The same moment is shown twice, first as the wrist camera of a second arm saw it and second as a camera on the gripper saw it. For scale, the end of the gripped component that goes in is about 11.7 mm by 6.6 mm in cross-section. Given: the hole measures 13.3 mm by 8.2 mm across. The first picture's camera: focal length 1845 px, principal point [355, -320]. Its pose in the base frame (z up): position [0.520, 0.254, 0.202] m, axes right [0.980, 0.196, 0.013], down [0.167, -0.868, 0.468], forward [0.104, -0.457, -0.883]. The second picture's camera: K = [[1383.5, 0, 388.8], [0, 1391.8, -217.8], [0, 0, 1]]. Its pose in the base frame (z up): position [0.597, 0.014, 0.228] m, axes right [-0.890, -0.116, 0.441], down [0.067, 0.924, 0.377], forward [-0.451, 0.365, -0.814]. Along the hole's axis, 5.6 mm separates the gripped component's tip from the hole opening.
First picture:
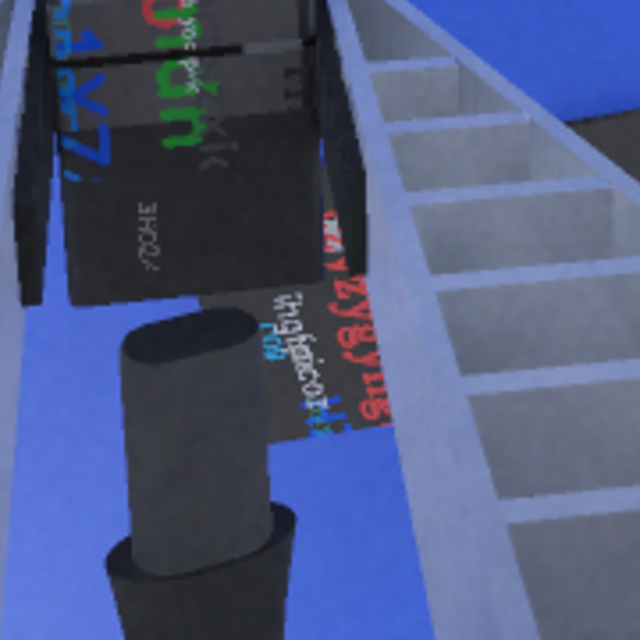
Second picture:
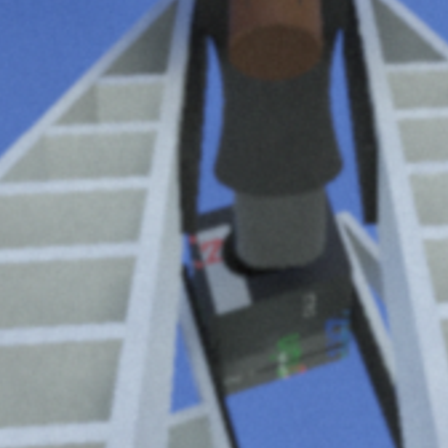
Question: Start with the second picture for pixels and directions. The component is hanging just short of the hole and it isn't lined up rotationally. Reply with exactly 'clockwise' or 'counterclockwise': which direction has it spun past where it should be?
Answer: clockwise
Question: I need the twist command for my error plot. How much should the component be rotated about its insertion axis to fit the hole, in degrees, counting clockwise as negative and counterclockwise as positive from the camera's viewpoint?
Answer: 15°
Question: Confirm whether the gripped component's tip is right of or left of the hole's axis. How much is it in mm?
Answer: 2 mm right
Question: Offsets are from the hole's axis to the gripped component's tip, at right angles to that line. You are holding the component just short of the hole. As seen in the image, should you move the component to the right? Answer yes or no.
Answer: No
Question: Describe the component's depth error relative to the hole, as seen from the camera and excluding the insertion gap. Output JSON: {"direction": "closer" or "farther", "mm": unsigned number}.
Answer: {"direction": "closer", "mm": 3}
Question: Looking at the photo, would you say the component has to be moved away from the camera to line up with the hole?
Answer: Yes
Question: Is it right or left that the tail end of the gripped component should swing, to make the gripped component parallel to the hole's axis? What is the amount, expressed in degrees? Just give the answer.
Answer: 0°
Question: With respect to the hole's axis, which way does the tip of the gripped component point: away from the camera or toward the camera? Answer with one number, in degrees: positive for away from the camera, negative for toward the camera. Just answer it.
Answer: 0
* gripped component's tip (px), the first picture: [190, 334]
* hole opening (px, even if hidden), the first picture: [194, 248]
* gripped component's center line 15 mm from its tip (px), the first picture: [200, 501]
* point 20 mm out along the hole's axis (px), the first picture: [207, 468]
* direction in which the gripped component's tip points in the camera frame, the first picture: [-0.04, -0.98, -0.20]
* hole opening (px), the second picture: [268, 244]
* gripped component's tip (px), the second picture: [280, 244]
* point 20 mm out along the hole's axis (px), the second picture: [264, 162]
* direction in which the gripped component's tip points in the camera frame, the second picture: [-0.04, 0.74, 0.67]
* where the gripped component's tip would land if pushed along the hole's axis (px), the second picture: [281, 265]
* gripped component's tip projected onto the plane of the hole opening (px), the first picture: [186, 271]
